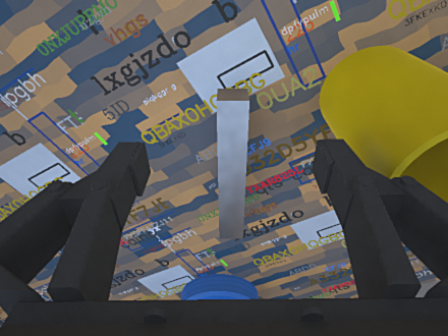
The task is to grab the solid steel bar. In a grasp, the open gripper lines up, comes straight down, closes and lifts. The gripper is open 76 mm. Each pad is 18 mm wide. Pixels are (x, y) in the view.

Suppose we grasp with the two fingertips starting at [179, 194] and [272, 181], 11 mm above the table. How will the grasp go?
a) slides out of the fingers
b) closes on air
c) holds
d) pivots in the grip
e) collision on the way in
c
